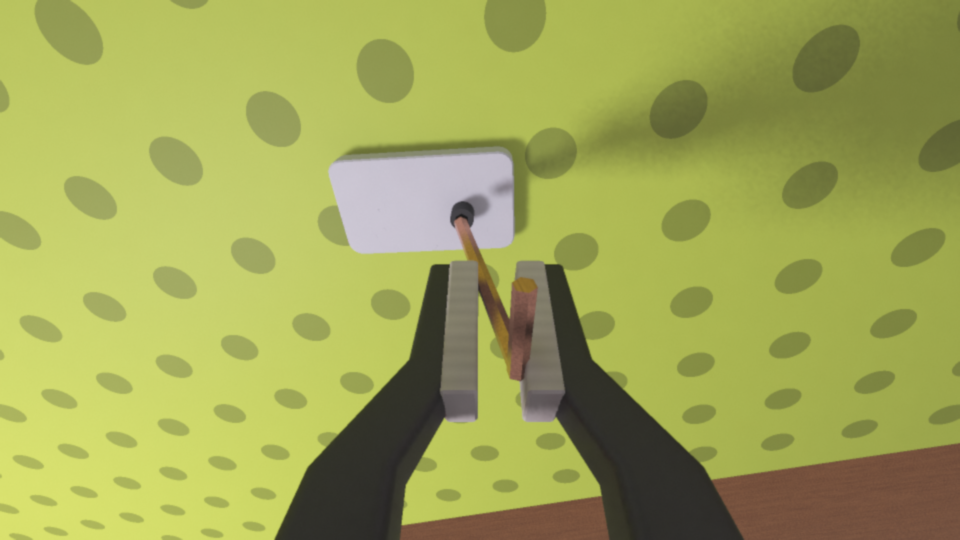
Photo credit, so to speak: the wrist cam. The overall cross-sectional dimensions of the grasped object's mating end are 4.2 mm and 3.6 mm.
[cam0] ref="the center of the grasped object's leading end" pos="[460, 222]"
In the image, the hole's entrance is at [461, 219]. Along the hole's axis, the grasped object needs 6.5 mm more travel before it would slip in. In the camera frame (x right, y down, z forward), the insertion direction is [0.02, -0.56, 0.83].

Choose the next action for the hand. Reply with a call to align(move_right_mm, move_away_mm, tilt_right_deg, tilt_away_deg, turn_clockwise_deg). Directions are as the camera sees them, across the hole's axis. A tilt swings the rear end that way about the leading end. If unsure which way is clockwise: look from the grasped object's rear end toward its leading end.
align(0.3, 2.2, -15, 0, -3)
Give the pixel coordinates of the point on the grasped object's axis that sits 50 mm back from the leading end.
[509, 343]
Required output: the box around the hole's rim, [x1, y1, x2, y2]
[455, 213, 468, 225]
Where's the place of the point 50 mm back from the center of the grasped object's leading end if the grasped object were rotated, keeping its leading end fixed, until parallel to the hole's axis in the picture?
[443, 341]
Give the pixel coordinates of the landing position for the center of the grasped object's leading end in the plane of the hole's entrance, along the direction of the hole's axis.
[461, 213]
